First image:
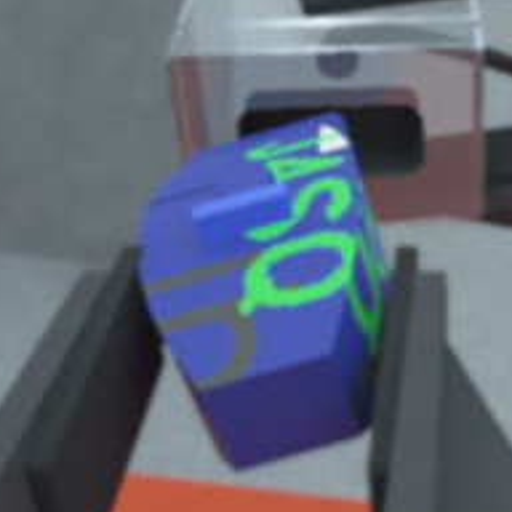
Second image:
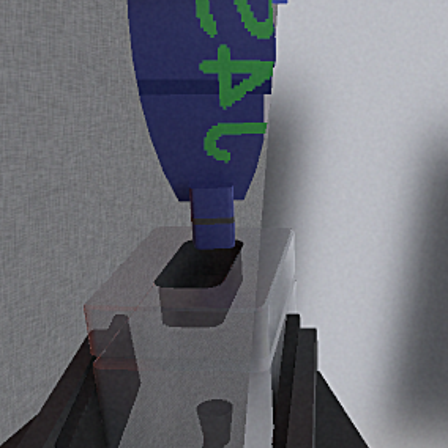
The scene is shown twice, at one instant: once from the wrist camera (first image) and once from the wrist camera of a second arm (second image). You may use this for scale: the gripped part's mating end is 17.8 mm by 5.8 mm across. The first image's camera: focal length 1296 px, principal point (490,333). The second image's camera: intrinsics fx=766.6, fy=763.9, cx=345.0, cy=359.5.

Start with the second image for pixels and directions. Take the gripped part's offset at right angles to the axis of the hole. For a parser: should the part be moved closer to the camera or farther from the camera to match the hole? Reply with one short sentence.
It should be moved closer to the camera.
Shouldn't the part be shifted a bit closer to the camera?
Yes
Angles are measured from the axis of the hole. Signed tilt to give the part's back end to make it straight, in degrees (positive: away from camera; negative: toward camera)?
+5°
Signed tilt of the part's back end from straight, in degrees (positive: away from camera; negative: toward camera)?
-5°
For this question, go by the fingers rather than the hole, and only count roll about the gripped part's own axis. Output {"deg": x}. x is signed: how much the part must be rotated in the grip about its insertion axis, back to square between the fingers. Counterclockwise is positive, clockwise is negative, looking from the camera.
{"deg": -13}
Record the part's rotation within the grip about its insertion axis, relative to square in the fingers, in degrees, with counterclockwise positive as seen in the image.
+13°
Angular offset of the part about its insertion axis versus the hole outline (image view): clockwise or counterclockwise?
counterclockwise
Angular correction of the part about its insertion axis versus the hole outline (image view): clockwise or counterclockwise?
clockwise
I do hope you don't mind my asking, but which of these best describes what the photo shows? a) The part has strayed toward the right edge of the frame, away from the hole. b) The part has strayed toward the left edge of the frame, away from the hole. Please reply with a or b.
a
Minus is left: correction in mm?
-1.9 mm
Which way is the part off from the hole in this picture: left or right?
right
